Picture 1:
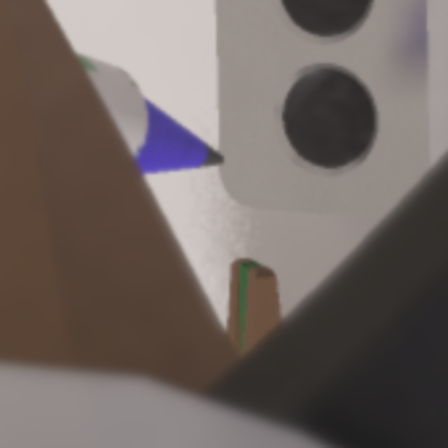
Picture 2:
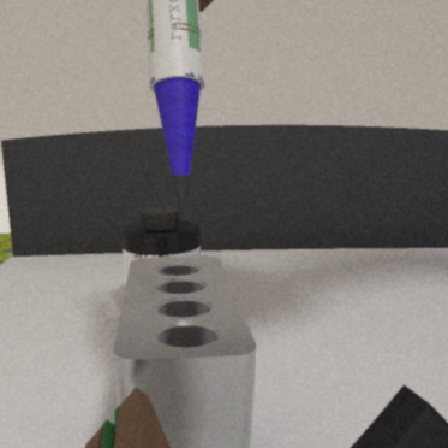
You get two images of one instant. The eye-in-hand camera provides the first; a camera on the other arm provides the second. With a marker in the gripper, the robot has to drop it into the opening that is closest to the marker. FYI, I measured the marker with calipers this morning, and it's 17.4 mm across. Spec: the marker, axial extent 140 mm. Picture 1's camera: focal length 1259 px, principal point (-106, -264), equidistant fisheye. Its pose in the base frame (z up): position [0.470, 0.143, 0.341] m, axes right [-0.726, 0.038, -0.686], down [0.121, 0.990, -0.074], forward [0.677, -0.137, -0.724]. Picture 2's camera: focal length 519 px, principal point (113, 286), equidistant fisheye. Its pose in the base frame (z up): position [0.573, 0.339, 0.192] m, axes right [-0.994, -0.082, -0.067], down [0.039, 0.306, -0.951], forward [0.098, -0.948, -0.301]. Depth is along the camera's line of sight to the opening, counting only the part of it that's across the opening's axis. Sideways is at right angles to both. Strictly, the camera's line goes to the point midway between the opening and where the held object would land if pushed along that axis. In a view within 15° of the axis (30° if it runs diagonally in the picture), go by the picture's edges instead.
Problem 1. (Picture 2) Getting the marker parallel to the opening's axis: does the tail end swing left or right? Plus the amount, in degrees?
1 deg left
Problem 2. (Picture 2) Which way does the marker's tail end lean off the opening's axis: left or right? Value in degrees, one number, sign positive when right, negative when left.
1
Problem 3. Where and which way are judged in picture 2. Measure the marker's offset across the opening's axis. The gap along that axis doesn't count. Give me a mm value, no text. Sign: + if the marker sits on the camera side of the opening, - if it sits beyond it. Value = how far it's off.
-1
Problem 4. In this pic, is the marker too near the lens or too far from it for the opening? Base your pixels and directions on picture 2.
Too far
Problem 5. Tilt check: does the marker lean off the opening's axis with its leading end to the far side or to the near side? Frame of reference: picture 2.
Near side
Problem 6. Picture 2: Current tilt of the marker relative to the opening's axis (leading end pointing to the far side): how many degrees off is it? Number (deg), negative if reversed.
-18
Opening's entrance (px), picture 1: (325, 120)
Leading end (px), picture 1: (219, 159)
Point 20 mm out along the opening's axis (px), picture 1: (278, 141)
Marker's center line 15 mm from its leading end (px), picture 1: (175, 148)
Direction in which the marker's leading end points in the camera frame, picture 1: [0.64, 0.38, 0.66]
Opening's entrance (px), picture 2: (187, 333)
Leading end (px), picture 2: (181, 208)
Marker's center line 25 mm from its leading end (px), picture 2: (178, 128)
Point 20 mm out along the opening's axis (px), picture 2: (185, 273)
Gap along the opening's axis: 40 mm
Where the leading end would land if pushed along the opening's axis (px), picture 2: (185, 332)
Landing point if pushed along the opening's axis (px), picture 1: (322, 115)
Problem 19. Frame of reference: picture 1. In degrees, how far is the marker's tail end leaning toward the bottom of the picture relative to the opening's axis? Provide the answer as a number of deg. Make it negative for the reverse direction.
-16
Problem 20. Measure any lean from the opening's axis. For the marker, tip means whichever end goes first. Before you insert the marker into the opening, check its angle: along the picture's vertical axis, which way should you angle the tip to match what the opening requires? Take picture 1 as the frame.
Up
